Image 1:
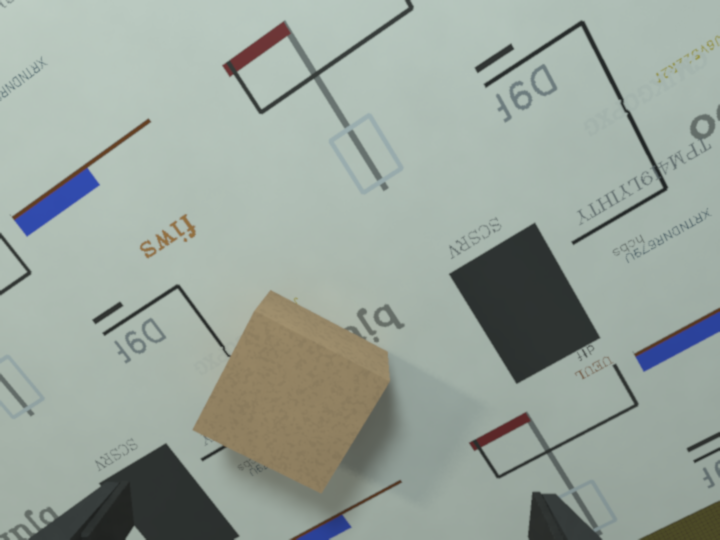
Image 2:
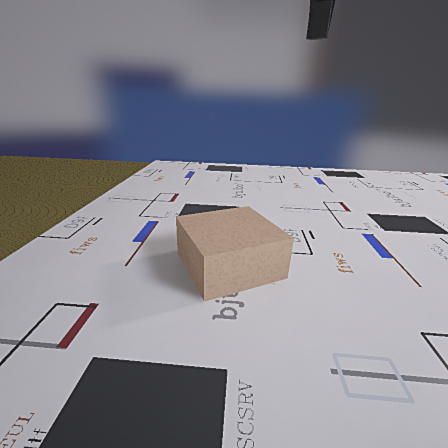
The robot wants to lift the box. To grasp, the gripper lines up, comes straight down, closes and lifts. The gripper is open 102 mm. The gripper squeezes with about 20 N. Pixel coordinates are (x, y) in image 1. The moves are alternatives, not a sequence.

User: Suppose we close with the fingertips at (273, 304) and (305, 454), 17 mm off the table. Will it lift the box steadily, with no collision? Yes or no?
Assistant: No

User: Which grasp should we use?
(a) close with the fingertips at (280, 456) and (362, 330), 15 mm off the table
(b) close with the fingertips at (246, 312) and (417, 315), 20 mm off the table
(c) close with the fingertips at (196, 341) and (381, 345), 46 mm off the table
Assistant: (a)

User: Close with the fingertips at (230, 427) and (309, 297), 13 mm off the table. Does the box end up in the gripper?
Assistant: Yes.
